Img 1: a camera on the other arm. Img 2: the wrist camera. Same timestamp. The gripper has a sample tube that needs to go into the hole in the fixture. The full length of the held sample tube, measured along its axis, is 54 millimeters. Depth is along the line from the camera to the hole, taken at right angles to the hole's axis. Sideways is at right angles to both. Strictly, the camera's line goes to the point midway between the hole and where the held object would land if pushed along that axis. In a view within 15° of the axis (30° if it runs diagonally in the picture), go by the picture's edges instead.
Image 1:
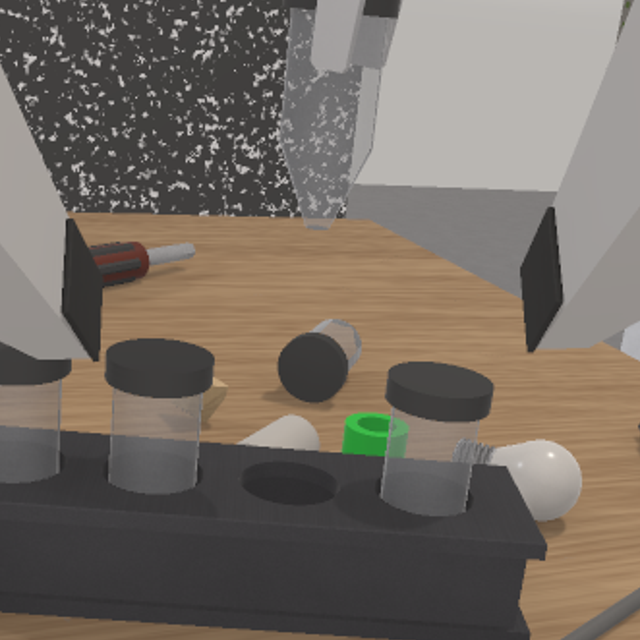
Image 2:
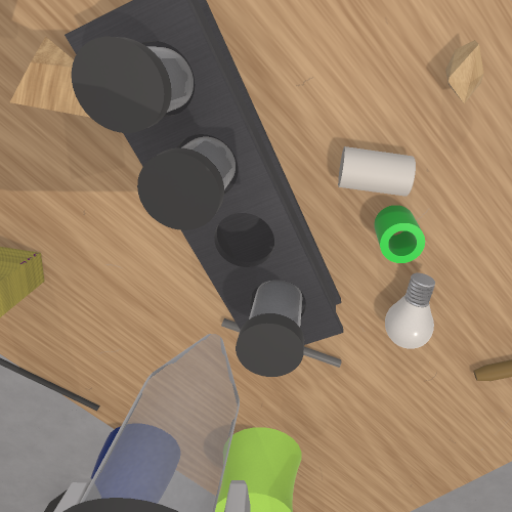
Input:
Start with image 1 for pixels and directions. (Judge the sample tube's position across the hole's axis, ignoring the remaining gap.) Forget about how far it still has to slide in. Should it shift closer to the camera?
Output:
Yes
